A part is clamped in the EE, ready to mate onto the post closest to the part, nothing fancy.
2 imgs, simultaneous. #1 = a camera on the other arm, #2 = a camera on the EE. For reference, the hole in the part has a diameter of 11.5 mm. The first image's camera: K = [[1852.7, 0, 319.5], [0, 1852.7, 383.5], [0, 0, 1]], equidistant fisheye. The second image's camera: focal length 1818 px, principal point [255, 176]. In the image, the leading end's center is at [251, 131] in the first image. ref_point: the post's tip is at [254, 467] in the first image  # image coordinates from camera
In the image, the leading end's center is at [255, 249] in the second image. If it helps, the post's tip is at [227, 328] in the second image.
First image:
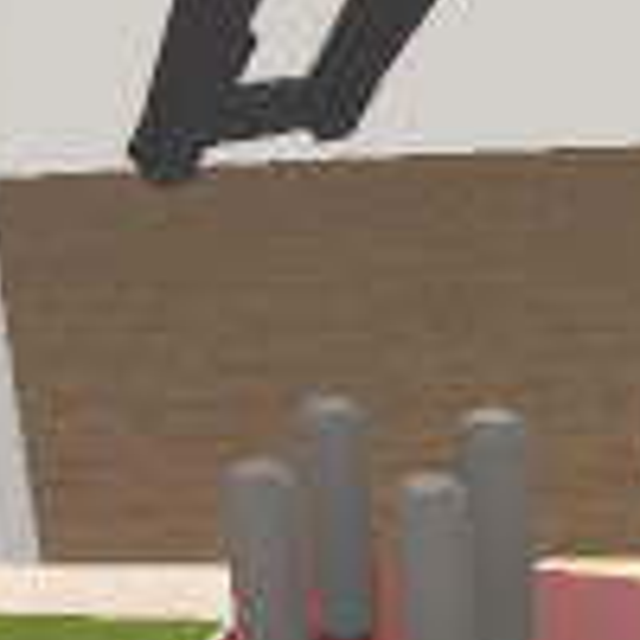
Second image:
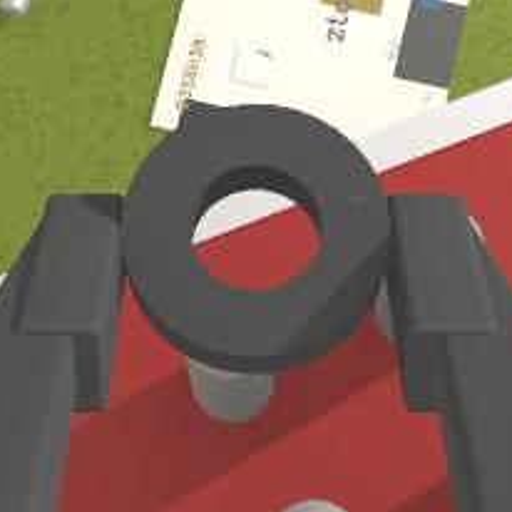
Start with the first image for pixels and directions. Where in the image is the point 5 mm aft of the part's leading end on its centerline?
[245, 96]
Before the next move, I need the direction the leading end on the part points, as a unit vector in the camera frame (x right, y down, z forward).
[0.16, 0.96, 0.24]
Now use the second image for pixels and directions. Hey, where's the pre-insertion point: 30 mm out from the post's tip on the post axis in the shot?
[220, 270]
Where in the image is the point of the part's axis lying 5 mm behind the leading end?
[255, 230]
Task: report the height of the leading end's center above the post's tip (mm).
49.4
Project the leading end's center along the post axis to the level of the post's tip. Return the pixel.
[258, 349]
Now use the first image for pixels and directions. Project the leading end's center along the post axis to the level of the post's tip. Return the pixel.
[284, 463]
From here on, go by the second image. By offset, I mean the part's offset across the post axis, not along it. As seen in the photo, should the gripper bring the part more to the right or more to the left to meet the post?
It should bring it more to the left.
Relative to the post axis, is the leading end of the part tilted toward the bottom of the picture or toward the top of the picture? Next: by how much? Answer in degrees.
6° down
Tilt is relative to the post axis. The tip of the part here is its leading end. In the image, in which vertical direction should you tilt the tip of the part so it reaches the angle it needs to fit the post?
Up
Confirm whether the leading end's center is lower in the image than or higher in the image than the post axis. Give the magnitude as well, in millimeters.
2.5 mm lower
